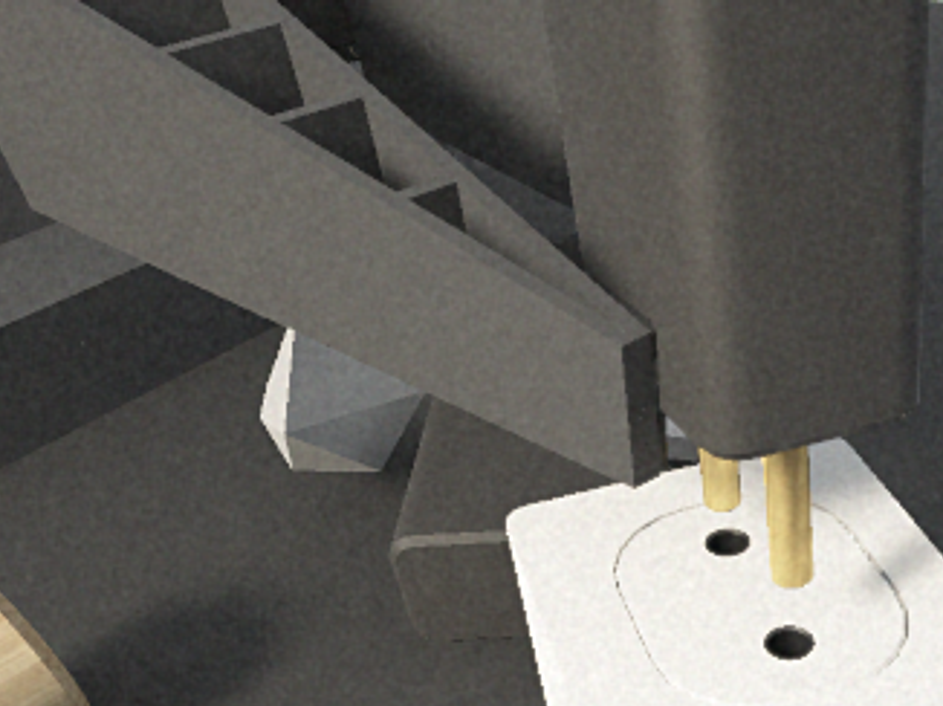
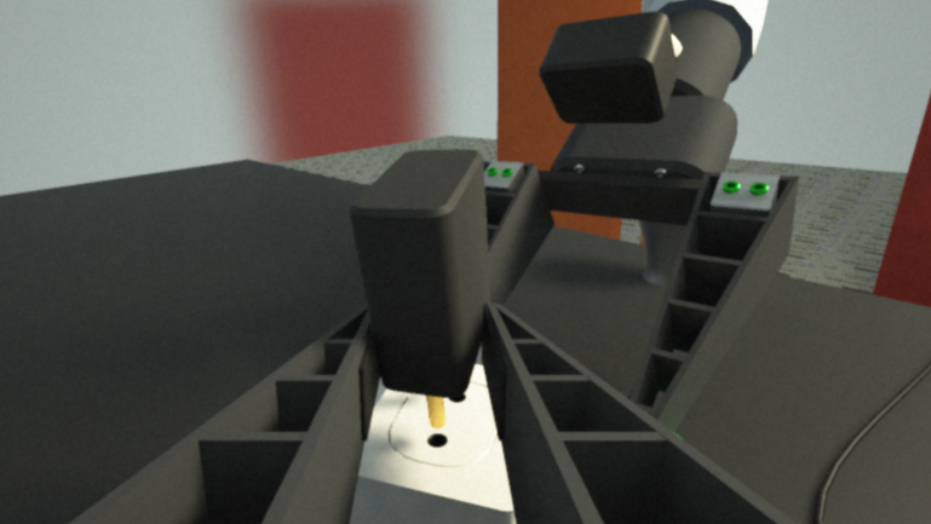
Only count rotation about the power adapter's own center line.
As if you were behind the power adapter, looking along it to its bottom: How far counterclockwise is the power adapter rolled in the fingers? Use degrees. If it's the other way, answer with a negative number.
-16

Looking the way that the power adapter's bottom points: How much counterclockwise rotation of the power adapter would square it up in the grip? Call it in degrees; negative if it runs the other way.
16

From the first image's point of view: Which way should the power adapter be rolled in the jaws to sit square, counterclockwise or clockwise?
counterclockwise

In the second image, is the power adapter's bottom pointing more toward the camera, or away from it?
away

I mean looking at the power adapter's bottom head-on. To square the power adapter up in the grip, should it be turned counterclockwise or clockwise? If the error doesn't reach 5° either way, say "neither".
clockwise
